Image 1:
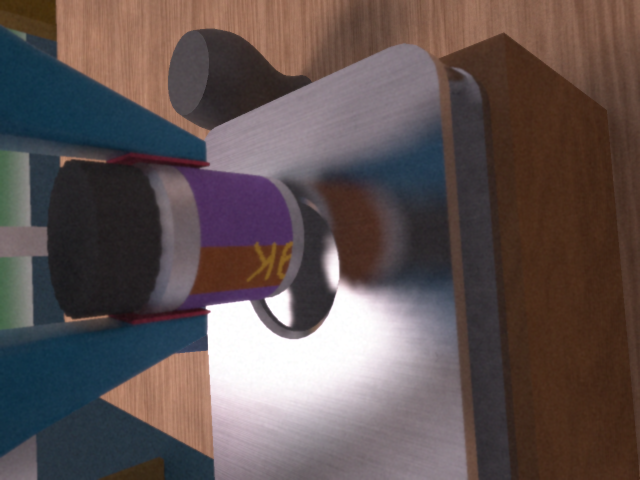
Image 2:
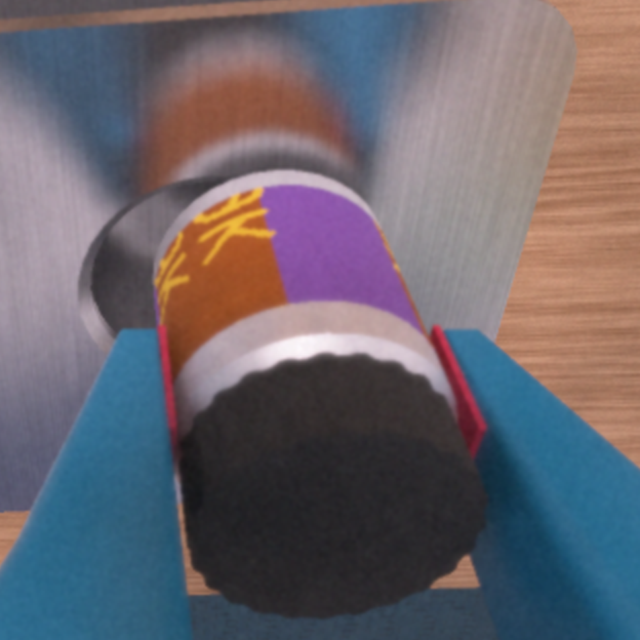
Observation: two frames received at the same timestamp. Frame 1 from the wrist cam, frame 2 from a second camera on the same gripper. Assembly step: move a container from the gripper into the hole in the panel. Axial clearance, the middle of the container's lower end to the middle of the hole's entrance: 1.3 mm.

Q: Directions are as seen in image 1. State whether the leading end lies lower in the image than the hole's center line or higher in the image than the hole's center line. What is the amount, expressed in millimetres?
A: higher, 8.3 mm
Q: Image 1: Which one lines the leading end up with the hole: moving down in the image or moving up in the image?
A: down
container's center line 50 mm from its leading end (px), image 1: (76, 239)
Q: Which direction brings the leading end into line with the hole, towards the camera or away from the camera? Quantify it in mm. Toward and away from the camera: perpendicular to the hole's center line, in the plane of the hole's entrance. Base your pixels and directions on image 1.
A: towards, 5.5 mm
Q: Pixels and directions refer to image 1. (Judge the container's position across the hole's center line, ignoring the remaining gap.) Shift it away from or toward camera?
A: Toward
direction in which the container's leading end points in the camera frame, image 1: [0.71, -0.01, 0.71]
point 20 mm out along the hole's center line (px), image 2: (221, 376)
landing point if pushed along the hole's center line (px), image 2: (264, 260)
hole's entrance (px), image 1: (285, 266)
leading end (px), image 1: (268, 237)
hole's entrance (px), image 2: (207, 291)
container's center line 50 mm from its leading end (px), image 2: (332, 524)
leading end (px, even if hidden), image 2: (265, 265)
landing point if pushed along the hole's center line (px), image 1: (271, 237)
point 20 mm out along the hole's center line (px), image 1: (223, 270)
